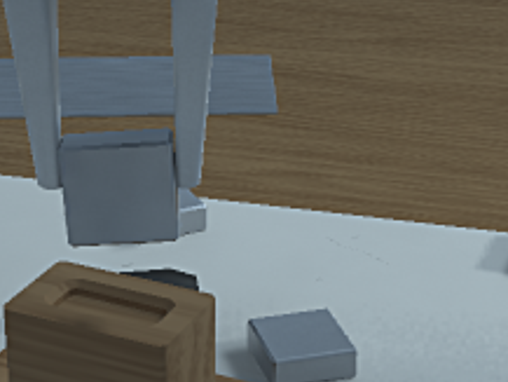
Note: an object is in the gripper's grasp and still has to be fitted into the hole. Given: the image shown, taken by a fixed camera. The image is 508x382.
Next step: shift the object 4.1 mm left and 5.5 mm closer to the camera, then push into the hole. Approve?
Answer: Not yet. That move goes the wrong way. Tilt the object's top 3 deg right, pivoting on its leading end. Turn it 25 deg clockwise, as seen from its top. Move the object 4.1 mm left and 5.5 mm farther from the camera. Then guide it straight in.
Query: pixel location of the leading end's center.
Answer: (125, 236)
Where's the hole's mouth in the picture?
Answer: (109, 301)
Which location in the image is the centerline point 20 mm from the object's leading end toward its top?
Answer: (116, 151)
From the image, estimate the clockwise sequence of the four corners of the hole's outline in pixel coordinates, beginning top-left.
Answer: (48, 299), (71, 280), (170, 303), (148, 323)
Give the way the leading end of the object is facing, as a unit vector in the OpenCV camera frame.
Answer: [0.08, 0.91, 0.40]
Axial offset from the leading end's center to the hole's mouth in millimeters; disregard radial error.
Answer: 18.8 mm
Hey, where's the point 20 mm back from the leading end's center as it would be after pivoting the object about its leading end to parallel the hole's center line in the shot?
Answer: (122, 152)
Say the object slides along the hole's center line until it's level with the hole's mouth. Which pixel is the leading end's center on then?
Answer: (127, 312)
